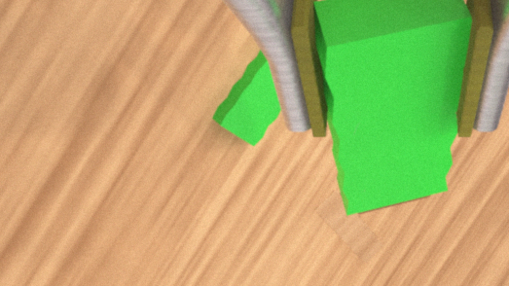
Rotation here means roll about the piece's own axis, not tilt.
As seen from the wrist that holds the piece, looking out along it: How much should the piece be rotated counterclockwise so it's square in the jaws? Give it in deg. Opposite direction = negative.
-16
